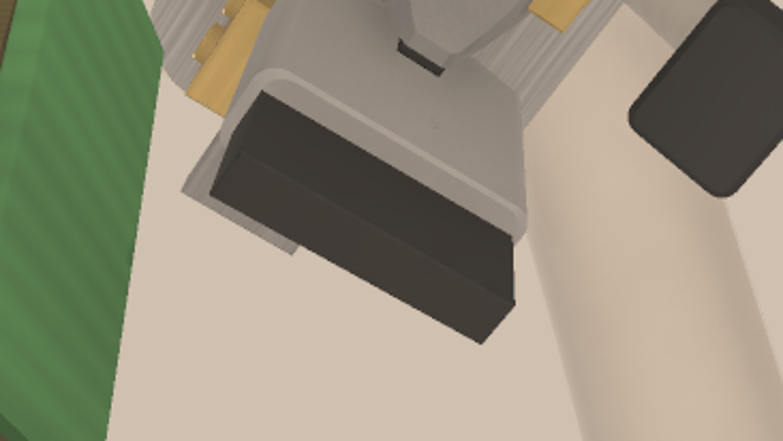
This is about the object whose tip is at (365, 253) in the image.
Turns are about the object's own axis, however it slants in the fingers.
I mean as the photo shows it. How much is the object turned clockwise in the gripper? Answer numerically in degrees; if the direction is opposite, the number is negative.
0
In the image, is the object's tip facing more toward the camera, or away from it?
Toward
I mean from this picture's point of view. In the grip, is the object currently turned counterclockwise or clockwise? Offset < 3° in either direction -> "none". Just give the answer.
none
